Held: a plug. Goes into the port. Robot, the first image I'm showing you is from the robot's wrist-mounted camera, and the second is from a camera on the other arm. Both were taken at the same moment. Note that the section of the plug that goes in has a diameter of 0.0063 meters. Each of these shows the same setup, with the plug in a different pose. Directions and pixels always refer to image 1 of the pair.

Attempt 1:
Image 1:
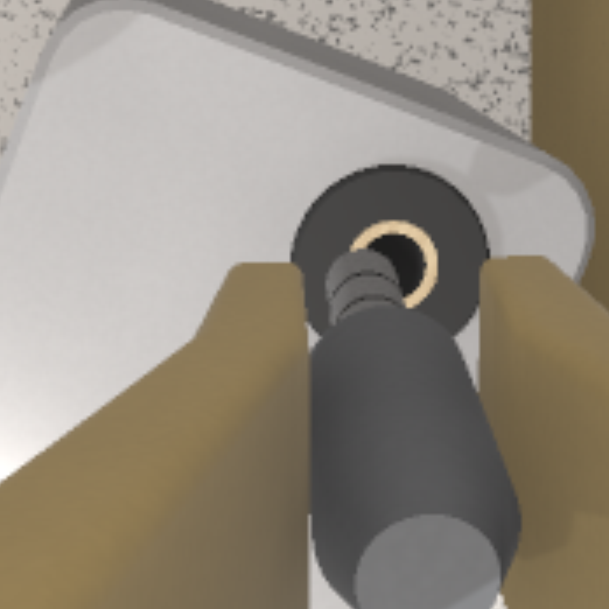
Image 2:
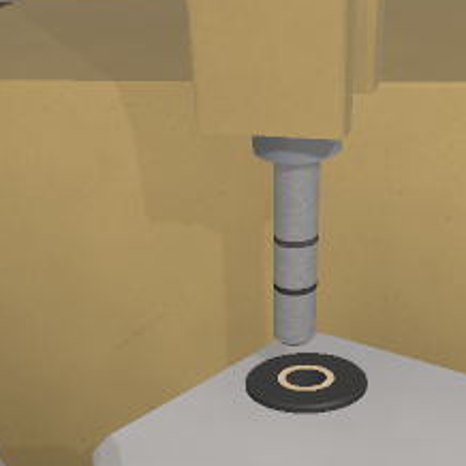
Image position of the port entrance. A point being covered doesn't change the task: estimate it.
[392, 267]

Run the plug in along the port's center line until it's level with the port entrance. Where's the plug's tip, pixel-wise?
[348, 260]

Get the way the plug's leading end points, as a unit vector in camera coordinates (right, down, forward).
[0.09, -0.17, 0.98]

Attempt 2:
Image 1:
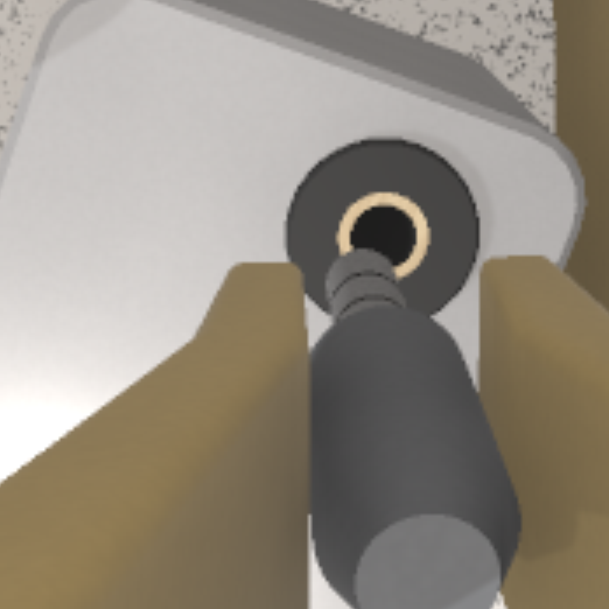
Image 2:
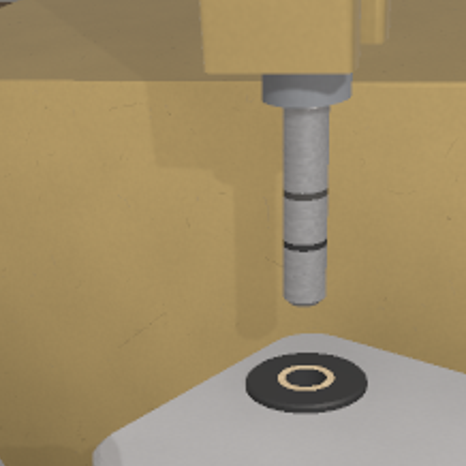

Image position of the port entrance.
[383, 237]

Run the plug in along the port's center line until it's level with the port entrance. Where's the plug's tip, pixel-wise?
[352, 242]

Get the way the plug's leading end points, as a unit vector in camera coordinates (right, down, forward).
[0.09, -0.17, 0.98]

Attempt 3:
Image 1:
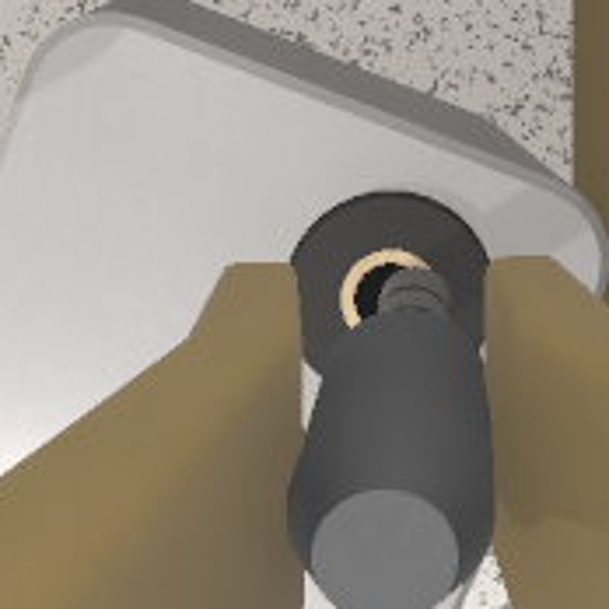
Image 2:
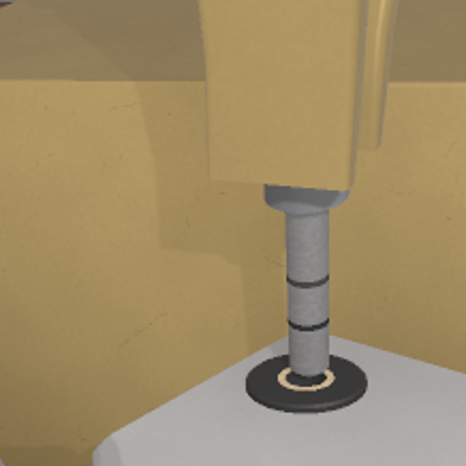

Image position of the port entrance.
[390, 298]

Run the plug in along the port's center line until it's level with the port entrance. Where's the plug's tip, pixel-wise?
[415, 298]

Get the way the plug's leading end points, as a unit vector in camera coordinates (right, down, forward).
[0.21, -0.12, 0.97]
